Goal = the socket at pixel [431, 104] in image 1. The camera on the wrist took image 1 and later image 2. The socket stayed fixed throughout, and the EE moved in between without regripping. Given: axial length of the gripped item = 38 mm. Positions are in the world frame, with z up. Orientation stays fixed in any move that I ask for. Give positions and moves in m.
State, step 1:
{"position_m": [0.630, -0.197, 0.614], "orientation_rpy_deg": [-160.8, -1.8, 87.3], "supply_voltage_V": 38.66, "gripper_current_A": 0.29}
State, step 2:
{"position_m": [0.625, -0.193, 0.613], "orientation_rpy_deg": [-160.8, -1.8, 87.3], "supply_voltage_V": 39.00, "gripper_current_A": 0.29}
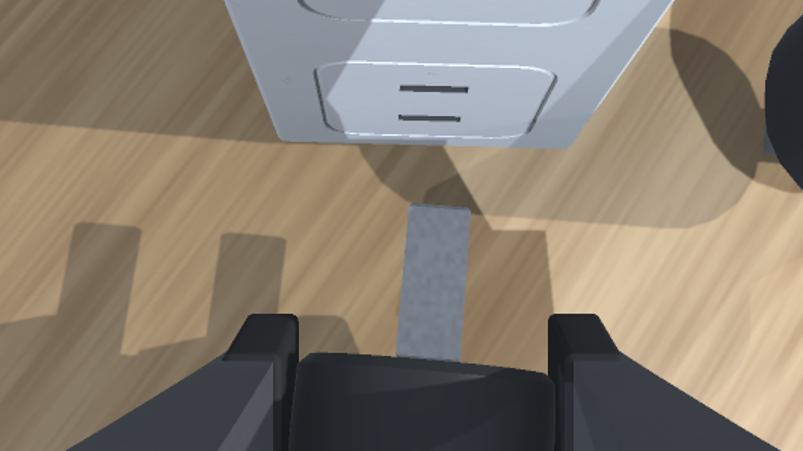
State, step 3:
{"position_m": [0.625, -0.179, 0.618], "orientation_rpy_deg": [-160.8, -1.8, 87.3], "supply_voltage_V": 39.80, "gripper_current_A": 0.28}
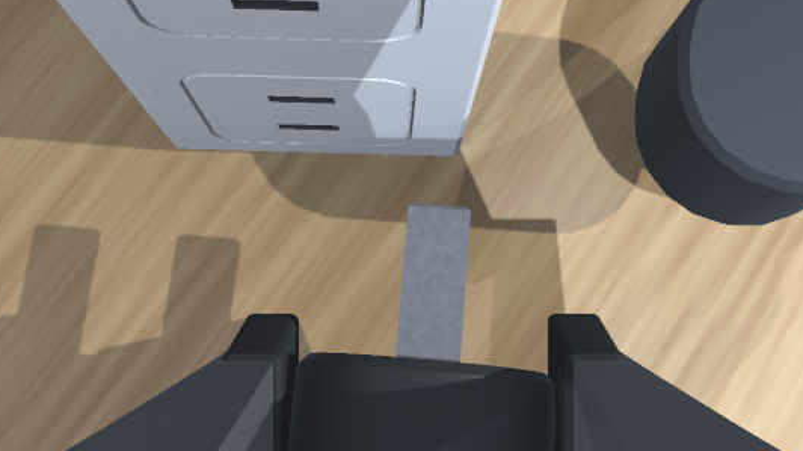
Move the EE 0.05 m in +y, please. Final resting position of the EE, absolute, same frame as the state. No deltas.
[0.625, -0.129, 0.618]
